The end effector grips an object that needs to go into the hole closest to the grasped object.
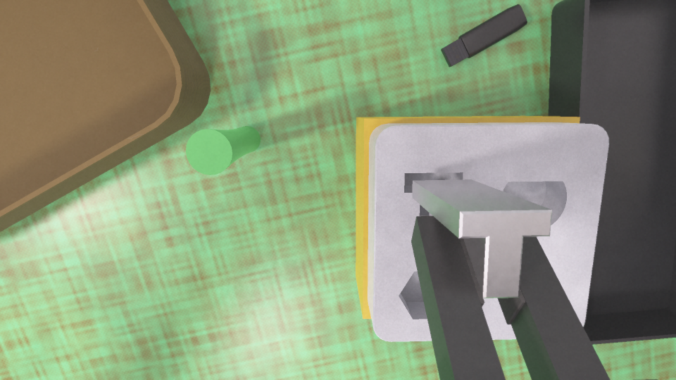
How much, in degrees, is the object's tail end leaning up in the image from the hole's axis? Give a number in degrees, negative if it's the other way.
2
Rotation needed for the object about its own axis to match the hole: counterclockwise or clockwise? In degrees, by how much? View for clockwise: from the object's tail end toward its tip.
0°
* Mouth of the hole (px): (432, 201)
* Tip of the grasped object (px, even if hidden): (440, 208)
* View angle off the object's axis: 20°
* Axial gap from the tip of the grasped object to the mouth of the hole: 12 mm
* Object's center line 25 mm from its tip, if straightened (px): (461, 226)
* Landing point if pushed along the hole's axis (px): (433, 202)
